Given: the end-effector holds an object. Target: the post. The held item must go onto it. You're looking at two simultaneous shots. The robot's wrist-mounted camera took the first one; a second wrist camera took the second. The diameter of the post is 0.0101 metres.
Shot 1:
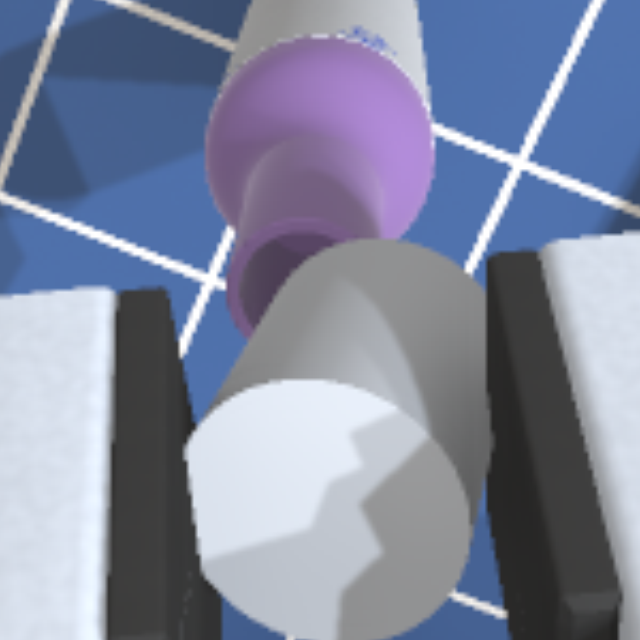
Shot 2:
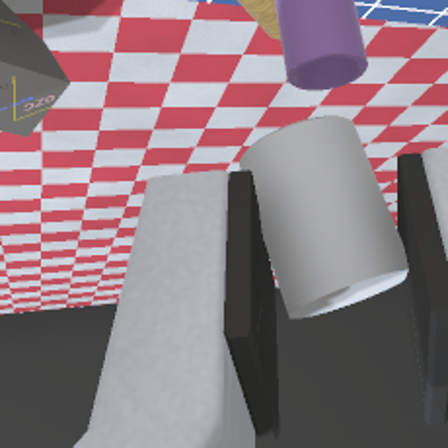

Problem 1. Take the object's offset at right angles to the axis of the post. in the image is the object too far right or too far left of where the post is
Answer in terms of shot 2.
too far left
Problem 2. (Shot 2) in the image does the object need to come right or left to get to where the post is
right
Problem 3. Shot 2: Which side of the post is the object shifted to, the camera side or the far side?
The camera side, 0.6 mm.
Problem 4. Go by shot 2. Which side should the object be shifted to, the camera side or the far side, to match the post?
The far side, 0.6 mm.
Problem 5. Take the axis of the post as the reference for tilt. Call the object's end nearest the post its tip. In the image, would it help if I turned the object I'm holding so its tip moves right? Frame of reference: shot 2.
Yes
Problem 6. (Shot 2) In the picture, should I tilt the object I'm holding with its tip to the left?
No
